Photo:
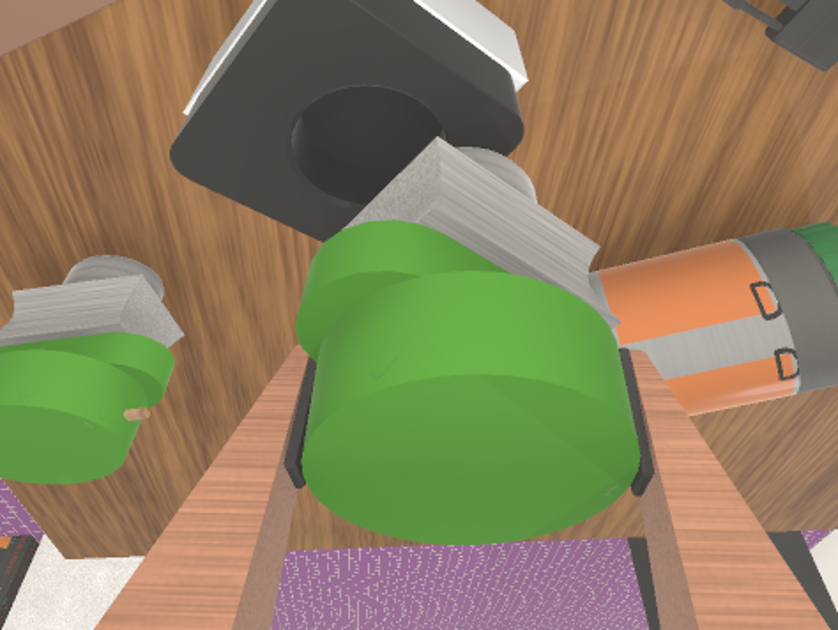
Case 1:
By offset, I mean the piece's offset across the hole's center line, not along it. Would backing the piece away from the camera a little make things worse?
Yes
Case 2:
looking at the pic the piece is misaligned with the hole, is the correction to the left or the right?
to the left
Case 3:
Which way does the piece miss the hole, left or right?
right
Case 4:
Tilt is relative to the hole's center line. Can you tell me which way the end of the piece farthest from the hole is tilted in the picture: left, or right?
Left
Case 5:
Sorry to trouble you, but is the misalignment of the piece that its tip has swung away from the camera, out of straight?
Yes
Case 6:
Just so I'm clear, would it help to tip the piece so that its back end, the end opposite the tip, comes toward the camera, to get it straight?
No
